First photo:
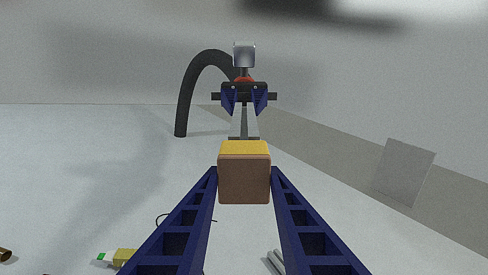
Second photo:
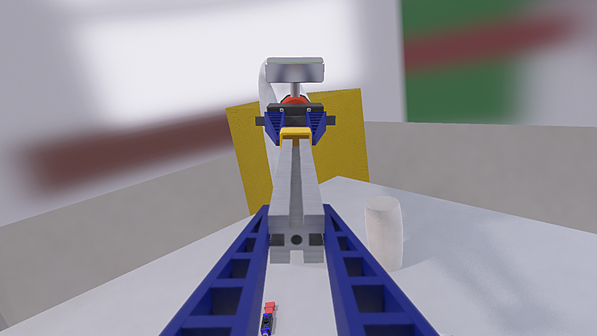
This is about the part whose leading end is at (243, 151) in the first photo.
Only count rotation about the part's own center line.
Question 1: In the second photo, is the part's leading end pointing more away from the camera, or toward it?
away
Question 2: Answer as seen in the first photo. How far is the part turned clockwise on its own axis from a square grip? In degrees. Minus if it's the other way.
0
